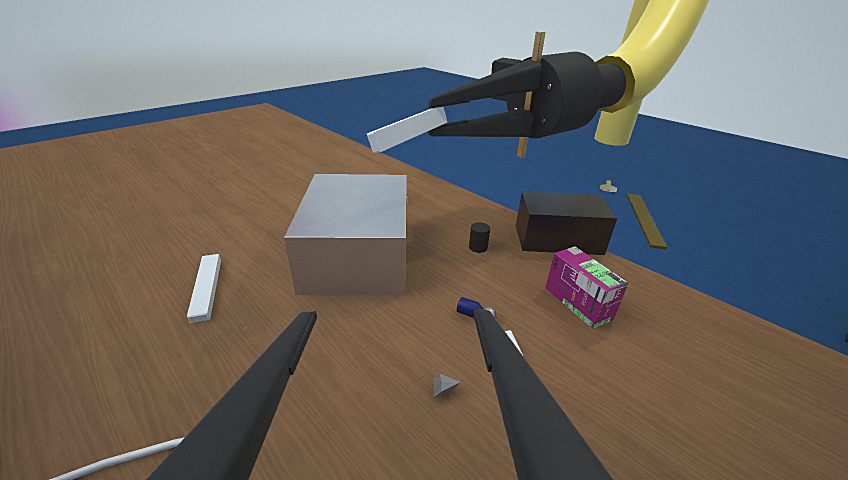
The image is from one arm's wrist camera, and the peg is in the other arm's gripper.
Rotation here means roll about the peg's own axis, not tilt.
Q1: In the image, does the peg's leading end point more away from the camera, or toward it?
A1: toward

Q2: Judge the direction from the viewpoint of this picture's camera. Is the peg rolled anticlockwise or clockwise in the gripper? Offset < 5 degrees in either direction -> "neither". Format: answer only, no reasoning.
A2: anticlockwise

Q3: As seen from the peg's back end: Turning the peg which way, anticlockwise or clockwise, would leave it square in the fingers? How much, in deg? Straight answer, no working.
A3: anticlockwise, 22 degrees
